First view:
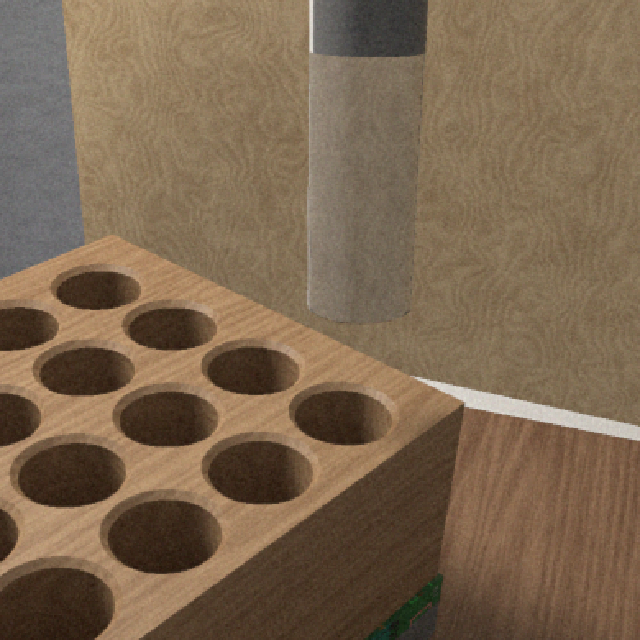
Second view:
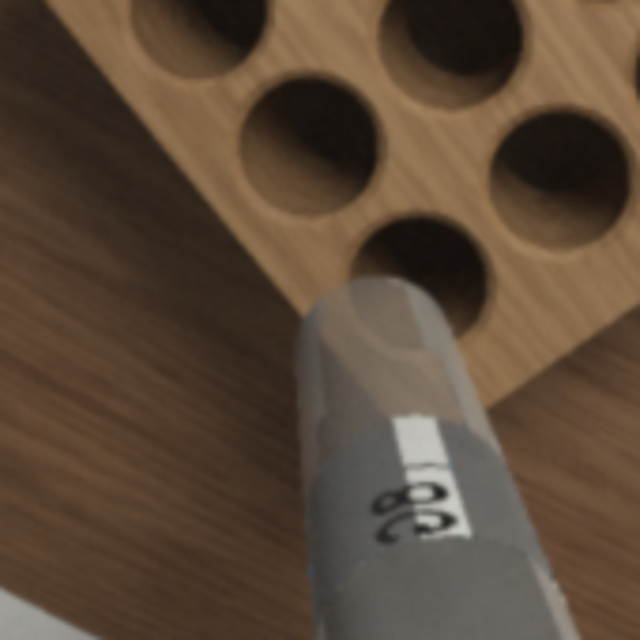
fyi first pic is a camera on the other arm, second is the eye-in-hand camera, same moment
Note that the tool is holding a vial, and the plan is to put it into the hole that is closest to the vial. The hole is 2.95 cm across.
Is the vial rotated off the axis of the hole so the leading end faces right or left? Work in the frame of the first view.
right

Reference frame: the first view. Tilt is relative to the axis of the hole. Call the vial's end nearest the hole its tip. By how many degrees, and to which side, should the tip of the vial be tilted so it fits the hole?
3° to the left

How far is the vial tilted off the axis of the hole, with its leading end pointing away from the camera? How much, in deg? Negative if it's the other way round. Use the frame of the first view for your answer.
-11

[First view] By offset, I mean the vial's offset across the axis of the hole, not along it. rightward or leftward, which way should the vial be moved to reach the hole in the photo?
leftward

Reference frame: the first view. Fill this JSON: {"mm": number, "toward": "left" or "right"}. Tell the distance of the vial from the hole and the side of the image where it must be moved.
{"mm": 2, "toward": "left"}

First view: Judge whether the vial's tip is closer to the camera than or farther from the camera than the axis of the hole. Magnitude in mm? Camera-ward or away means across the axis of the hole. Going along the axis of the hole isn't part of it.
closer, 4 mm

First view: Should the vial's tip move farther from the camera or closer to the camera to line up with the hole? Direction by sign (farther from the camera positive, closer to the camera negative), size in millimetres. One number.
+4
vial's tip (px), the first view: (359, 308)
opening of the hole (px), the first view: (343, 412)
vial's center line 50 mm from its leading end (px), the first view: (365, 119)
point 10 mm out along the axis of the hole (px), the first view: (346, 384)
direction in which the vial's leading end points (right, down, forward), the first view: [-0.01, 0.88, 0.47]
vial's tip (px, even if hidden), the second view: (373, 350)
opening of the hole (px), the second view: (417, 287)
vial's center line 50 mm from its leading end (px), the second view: (400, 465)
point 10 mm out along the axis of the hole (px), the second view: (413, 301)
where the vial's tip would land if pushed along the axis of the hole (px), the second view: (395, 290)
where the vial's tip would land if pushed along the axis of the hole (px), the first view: (349, 420)

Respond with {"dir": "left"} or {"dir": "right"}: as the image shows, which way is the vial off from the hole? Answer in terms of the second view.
{"dir": "left"}
